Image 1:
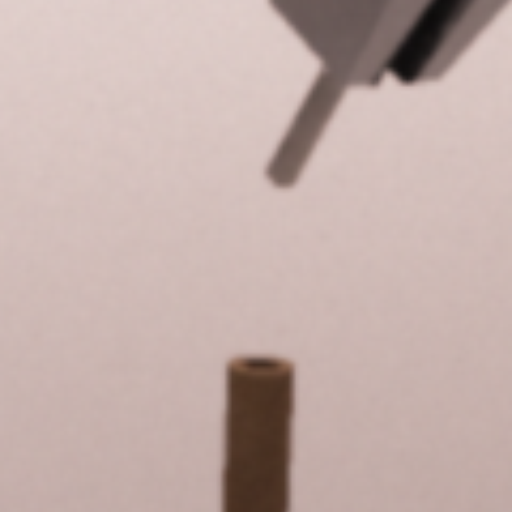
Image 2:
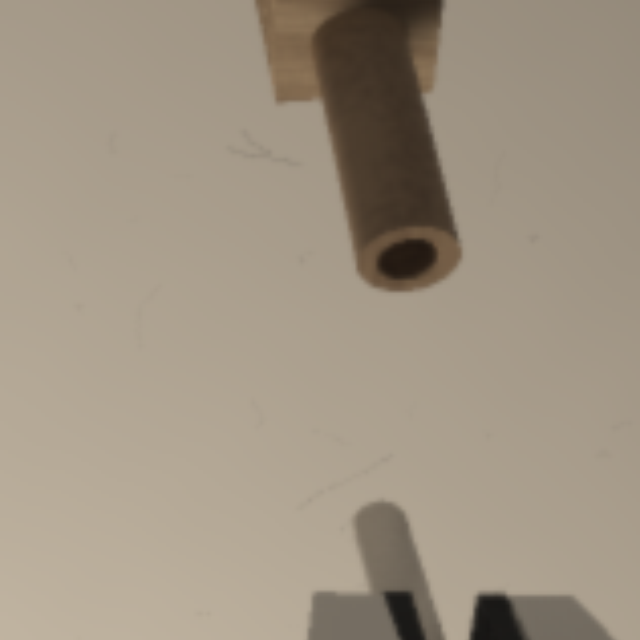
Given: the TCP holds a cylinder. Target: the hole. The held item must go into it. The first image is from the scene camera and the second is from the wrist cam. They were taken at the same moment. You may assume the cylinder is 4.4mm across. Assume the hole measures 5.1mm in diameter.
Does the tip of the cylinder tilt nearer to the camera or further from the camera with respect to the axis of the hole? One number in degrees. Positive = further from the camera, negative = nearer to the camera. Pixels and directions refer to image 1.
19
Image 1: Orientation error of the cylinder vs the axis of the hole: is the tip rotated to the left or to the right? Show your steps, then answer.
Tip at (277, 181)
10 mm back along its center line: (310, 121)
If it were straight, that would be at (281, 105)
The difference has a component of 30.2 px to the right
At about 7.77 px/mm, that's 30.2 / 7.77 = 3.9 mm
Its tail end leans asin(3.9 / 10) = 23° that way, so its tip points to the left
Answer: left
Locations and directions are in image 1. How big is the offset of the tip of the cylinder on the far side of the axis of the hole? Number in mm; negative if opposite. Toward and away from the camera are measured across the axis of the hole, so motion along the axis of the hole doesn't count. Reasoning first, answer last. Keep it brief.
Image 1: tip at (277, 181), hole at (261, 364)
Image 2: tip at (378, 521), hole at (409, 259)
Let g be the gap along the axis, d the offset away from image 1's camera, and s the offset to the right in image 1
s ≈ 1.2 mm
In image 1 it looks 23.8 mm out along the axis: 0.97 g + 0.26 d = 23.8
In image 2 it looks -6.6 mm across the axis (right is positive): -0.89 d - 0.45 s = -6.6
Solving: g = 22.7 mm, d = 6.8 mm
Answer: 6.8
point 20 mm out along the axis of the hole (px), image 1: (267, 213)
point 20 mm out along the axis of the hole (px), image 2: (452, 462)
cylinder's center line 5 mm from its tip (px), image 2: (388, 555)
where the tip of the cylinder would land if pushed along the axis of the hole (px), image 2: (336, 289)
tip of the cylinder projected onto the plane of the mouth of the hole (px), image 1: (270, 351)
